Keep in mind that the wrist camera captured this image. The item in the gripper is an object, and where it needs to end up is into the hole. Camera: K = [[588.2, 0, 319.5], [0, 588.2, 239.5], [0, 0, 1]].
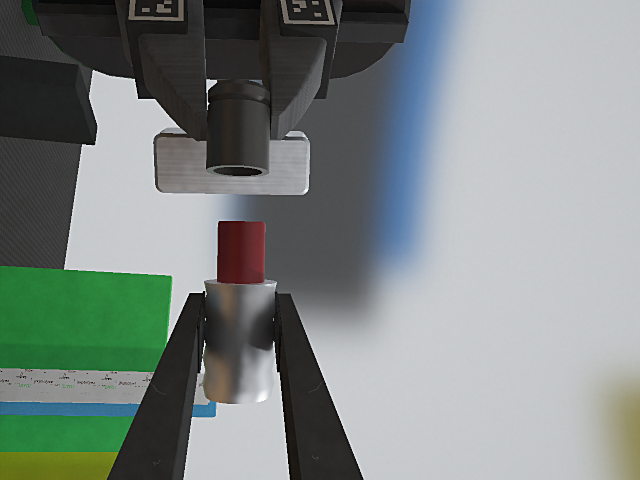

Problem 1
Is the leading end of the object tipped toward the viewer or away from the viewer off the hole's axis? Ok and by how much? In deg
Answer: 5° toward

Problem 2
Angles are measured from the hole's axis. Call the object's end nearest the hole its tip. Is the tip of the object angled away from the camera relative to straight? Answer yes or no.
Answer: no

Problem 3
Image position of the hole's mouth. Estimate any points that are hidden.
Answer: (237, 171)

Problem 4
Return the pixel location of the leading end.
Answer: (241, 221)

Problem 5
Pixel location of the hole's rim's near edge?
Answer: (237, 166)

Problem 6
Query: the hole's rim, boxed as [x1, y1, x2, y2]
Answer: [213, 166, 262, 176]

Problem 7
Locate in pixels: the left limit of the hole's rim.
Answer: (213, 170)

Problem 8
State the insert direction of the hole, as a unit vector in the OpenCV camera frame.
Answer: [0.01, -1.00, 0.08]

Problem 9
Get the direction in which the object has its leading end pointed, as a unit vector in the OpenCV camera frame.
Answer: [0.02, -1.00, -0.02]

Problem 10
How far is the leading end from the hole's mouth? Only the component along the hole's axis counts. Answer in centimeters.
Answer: 1.4 cm

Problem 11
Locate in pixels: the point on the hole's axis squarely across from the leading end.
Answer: (236, 220)

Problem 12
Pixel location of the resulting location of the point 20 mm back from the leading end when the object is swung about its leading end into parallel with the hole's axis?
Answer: (240, 293)

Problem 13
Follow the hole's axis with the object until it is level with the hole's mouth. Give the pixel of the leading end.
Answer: (242, 172)
